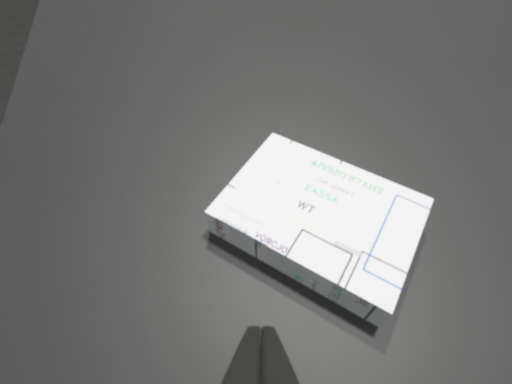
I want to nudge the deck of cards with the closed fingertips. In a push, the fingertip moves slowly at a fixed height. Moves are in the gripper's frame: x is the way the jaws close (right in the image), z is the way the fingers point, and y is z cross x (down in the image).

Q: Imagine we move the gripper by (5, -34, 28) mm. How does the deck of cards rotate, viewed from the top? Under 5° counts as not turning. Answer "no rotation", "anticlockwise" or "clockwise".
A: clockwise
